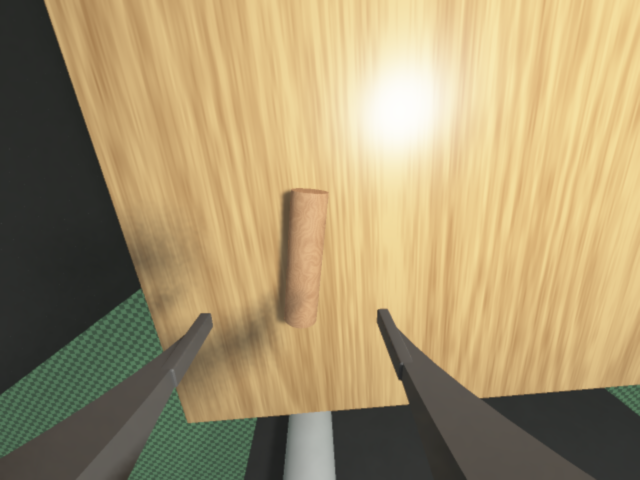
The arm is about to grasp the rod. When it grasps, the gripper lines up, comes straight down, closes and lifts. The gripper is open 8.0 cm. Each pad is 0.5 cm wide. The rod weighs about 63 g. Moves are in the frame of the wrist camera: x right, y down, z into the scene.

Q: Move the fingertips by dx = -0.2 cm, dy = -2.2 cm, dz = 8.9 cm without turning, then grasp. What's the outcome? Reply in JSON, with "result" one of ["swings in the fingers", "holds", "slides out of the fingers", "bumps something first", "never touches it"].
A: {"result": "never touches it"}

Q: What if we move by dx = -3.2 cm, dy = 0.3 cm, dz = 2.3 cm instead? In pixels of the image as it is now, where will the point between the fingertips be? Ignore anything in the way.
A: (242, 310)

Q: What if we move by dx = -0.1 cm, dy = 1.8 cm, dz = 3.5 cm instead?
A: (299, 329)
